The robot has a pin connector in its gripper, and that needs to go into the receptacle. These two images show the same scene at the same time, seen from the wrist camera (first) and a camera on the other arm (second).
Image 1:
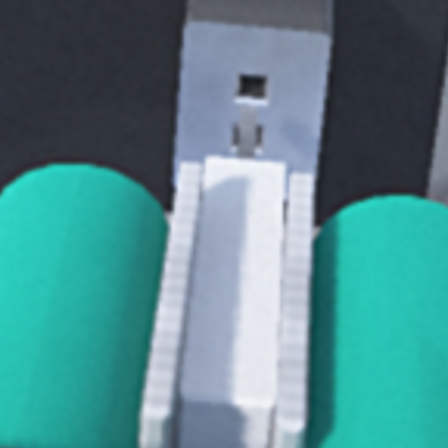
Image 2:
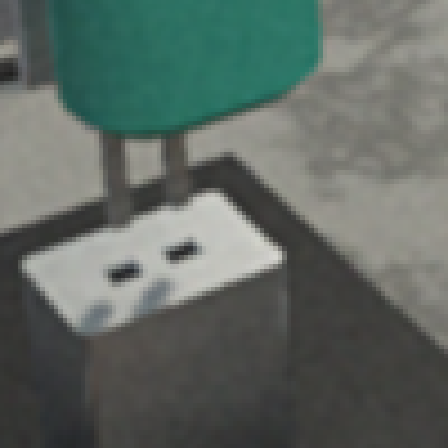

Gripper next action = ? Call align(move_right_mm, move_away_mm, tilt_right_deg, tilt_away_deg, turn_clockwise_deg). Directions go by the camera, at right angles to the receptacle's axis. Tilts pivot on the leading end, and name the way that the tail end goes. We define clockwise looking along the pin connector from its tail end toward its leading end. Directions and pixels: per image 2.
align(-0.2, -0.2, 0, 0, 0)
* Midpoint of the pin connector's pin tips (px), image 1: [246, 139]
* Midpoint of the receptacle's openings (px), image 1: [250, 114]
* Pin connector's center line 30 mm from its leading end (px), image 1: [226, 395]
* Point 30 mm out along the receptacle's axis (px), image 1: [228, 355]
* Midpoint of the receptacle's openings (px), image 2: [152, 260]
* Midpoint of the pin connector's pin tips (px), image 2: [149, 214]
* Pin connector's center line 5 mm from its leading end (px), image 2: [144, 158]
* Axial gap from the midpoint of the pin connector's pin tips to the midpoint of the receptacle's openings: 4 mm
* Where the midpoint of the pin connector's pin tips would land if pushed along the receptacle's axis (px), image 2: [154, 258]
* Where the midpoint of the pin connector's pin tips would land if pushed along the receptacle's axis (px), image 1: [249, 111]
